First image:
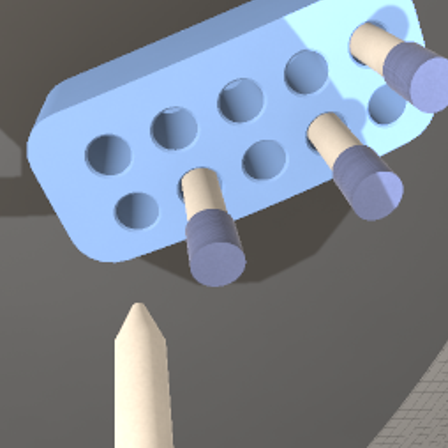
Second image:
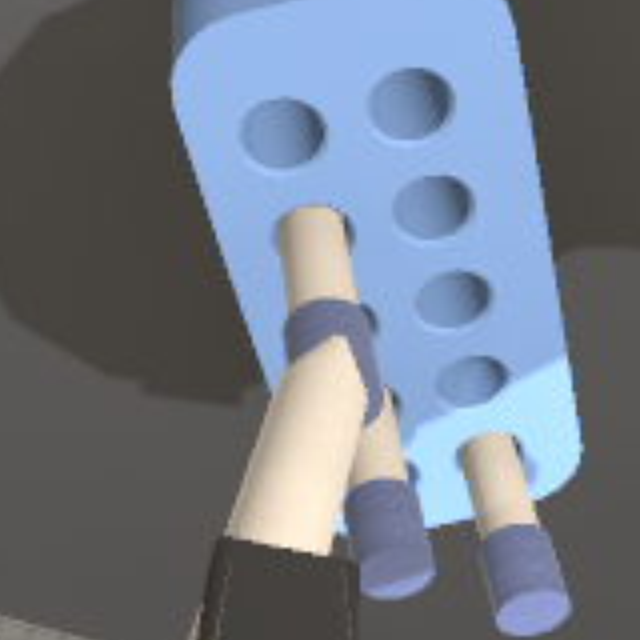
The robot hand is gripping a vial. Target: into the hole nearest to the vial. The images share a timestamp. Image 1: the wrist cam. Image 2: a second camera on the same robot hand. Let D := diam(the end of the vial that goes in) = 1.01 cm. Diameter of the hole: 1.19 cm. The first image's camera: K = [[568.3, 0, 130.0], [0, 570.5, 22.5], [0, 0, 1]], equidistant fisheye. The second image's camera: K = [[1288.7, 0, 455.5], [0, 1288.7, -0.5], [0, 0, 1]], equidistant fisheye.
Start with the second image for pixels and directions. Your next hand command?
Tilt the vial's back end 17° right and 3° away from the camera, pivoting on its leading end. Shift the vial 3.1 mm left and 1.1 mm towards the camera. Then push it straight in.
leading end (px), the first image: (138, 306)
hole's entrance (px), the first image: (137, 212)
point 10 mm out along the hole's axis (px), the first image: (137, 232)
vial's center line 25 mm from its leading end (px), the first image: (142, 415)
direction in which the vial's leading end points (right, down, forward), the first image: [-0.02, -0.48, 0.88]
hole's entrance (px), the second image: (283, 138)
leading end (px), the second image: (337, 343)
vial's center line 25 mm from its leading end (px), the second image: (291, 494)
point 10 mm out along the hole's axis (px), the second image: (287, 176)
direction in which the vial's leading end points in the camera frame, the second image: [0.11, -0.40, 0.91]
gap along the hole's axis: 44.3 mm
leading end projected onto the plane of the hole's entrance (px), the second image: (304, 141)
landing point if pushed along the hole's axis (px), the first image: (138, 202)
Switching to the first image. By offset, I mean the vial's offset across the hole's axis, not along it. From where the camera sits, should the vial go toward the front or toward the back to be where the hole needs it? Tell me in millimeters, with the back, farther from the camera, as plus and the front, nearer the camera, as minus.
+3.2 mm
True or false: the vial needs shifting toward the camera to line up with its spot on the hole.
False
